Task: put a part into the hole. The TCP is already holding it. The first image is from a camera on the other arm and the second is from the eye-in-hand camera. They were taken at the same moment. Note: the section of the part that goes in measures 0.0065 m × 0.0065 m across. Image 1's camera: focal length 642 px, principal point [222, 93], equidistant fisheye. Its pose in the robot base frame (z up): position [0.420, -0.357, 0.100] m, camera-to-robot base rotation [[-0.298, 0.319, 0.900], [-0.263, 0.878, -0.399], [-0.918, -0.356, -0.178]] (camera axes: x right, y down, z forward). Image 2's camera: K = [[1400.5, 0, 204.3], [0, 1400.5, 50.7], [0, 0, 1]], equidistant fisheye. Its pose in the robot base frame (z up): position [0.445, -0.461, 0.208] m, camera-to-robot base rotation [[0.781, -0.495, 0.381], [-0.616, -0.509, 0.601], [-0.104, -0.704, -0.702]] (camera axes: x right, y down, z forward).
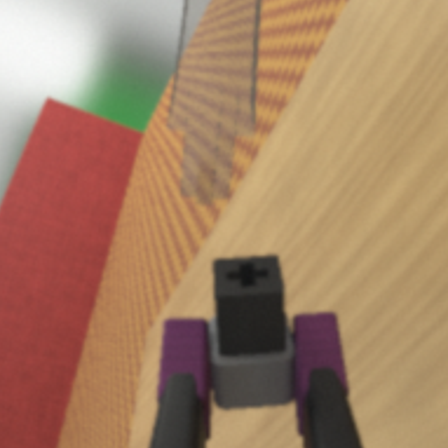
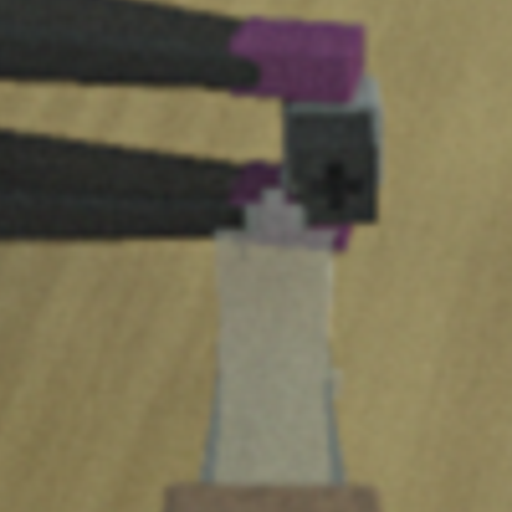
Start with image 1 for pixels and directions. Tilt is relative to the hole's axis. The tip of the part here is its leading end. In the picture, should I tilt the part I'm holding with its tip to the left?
No

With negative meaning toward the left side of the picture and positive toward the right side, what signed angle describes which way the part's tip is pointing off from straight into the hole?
-9°

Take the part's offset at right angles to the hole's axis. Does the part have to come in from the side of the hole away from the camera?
No

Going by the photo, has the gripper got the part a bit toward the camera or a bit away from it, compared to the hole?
A bit toward the camera, 7.7 mm.

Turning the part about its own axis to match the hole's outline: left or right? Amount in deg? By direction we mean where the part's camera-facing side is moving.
right, 2 deg
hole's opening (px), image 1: [247, 274]
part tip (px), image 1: [204, 194]
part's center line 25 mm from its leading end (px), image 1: [221, 13]
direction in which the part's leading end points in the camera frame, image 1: [-0.09, 0.95, 0.30]
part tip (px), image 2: [274, 211]
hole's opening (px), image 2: [336, 187]
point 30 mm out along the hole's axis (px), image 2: [346, 299]
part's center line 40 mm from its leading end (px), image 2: [273, 453]
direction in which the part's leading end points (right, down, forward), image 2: [0.04, -0.46, 0.89]
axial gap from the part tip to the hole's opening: 18.7 mm
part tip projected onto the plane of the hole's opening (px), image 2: [274, 148]
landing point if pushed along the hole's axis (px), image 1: [213, 305]

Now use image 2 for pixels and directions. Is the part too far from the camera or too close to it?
Too close to the camera, by 5.7 mm.
